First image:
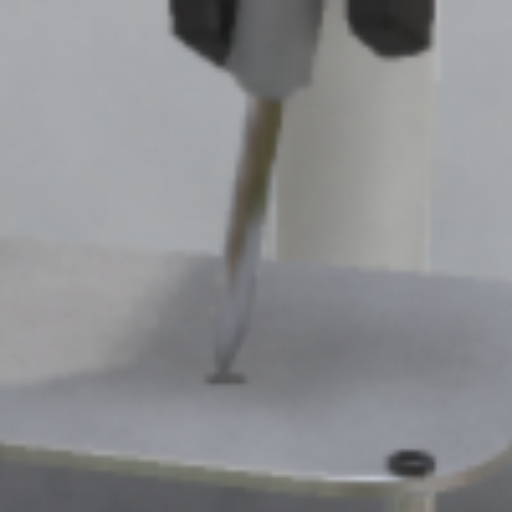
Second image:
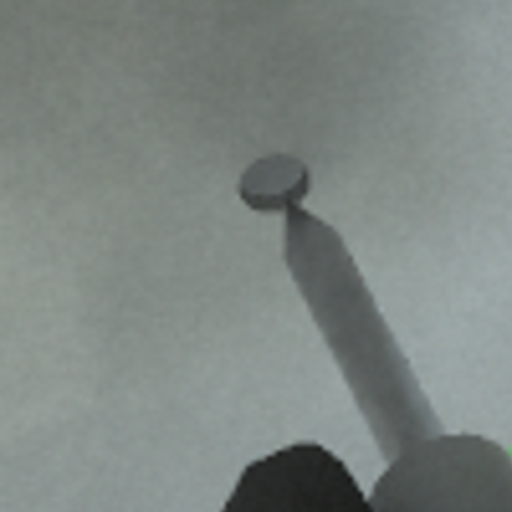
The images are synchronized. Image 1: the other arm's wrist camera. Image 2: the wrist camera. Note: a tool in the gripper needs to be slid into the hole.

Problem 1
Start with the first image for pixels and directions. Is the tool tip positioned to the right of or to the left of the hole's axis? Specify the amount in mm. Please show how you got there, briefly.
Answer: Tip at (220, 381), hole at (226, 379)
Gap along the axis ≈ 0.2 mm
Pushed straight in, it lands at (220, 383)
Its miss has a component of 5.2 px to the left
Scale that way ≈ 9.3 px/mm
Offset = 5.2 / 9.3 = 0.6 mm
Final answer: 0.6 mm left

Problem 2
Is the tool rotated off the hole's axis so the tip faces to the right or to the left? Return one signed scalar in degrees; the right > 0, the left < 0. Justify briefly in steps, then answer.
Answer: Tip at (220, 381)
30 mm back along its center line: (264, 107)
If it were straight, that would be at (221, 104)
The difference has a component of 43.0 px to the right
At about 9.52 px/mm, that's 43.0 / 9.52 = 4.5 mm
Its rear end leans asin(4.5 / 30) = 9° that way, so its tip points to the left
Final answer: -9

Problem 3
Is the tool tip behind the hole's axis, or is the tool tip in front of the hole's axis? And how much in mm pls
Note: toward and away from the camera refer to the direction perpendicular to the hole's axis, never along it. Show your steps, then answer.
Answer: The first image: tip at (220, 381), hole at (226, 379)
The second image: tip at (289, 204), hole at (274, 184)
Let g be the gap along the axis, d the offset away from the first image's camera, and s the offset to the right in the first image
s ≈ -0.6 mm
In the first image it looks -0.2 mm out along the axis: 0.97 g + 0.23 d = -0.2
In the second image it looks 1.6 mm out along the axis: 0.61 g - 0.64 d - 0.46 s = 1.6
Solving: g = 0.2 mm, d = -1.8 mm
Final answer: 1.8 mm in front
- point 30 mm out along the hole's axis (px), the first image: (227, 103)
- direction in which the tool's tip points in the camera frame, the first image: [-0.16, 0.97, 0.20]
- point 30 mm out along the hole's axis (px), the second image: (355, 497)
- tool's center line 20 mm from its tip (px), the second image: (375, 368)
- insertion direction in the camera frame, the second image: [-0.23, -0.58, 0.78]
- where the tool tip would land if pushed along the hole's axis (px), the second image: (289, 202)
